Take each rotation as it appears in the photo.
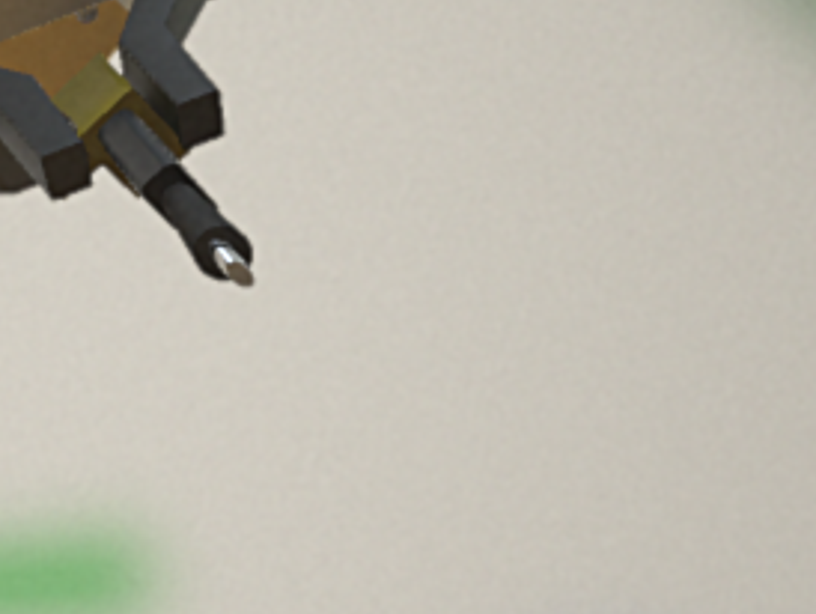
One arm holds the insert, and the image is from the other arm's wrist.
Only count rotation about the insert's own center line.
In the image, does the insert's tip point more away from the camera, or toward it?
toward

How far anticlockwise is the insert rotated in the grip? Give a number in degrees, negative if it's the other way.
+27
